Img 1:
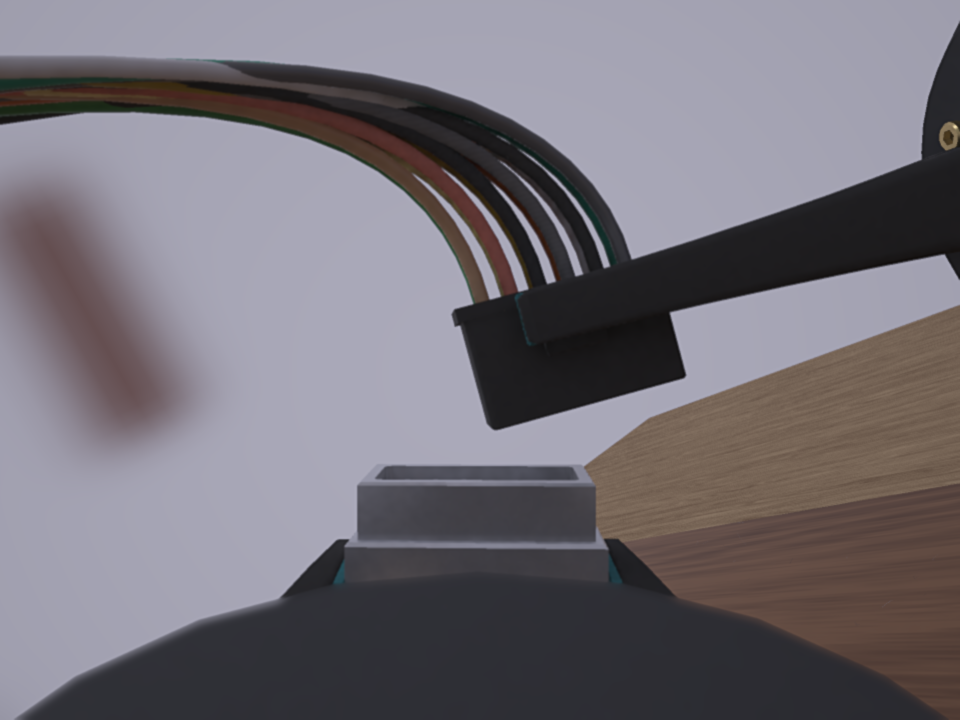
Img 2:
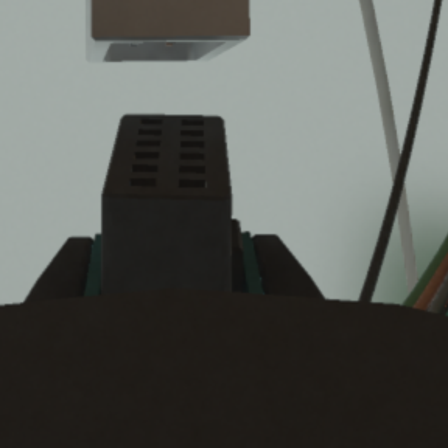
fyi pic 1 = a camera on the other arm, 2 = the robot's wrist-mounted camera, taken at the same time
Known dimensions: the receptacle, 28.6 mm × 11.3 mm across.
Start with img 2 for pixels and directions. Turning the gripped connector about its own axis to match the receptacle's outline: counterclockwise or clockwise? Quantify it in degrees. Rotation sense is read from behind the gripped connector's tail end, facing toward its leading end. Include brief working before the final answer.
Across its leading end, its midline runs from (112, 148) to (228, 150)
Matched to the receptacle, that would run from (111, 150) to (227, 149)
So it's rolled about 6° counterclockwise
Answer: Clockwise, 6°

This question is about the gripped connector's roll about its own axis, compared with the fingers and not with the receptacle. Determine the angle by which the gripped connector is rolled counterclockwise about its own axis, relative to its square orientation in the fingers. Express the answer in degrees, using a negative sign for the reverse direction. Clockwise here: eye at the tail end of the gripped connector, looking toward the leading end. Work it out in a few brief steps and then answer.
Across its leading end, its midline runs from (112, 148) to (228, 150)
Square in the fingers, that would run from (112, 148) to (227, 150)
So it's rolled about 1° counterclockwise
Answer: 1

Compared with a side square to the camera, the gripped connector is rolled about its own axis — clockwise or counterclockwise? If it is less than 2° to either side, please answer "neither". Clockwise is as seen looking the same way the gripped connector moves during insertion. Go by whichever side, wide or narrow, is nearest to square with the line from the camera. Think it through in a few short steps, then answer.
Across its leading end, its midline runs from (112, 148) to (228, 150)
Square to the camera, that would run from (112, 148) to (227, 150)
So it's rolled about 1° counterclockwise
Answer: neither

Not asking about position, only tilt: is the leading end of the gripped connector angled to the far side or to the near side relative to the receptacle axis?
Near side

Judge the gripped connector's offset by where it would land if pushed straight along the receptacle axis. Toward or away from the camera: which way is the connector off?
Toward the camera

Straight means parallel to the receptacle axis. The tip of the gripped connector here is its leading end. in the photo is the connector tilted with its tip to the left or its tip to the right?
right
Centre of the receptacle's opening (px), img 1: (477, 472)
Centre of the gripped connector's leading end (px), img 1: (583, 402)
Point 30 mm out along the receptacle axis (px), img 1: (476, 265)
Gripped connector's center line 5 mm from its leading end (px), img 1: (574, 368)
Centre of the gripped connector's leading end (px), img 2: (169, 149)
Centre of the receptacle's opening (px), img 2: (158, 52)
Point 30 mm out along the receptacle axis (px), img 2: (163, 339)
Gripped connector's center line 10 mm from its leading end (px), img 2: (168, 252)
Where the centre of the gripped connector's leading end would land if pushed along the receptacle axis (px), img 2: (167, 41)
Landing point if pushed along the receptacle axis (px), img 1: (583, 472)
